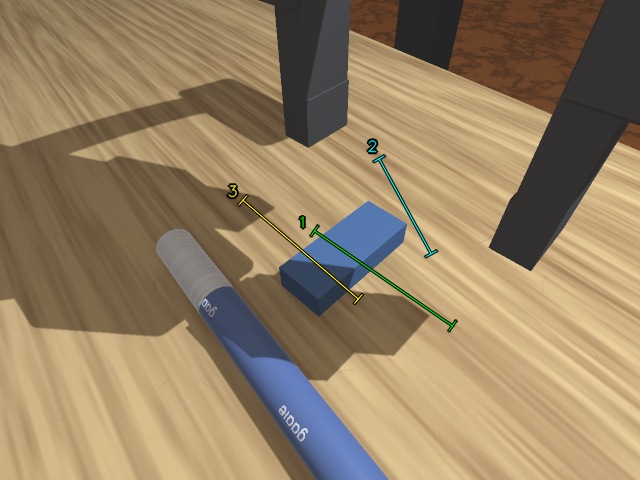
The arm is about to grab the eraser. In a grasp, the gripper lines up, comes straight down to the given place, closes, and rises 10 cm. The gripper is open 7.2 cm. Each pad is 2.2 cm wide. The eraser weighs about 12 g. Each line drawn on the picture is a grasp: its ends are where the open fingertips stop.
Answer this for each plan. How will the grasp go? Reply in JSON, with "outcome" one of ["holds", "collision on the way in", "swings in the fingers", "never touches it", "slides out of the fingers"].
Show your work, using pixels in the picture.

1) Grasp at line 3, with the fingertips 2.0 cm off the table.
Open fingertips: (242, 200) and (358, 299)
Way in: clear.
Between the pads: nothing. They close 0.8 cm short of it.
Answer: {"outcome": "never touches it"}
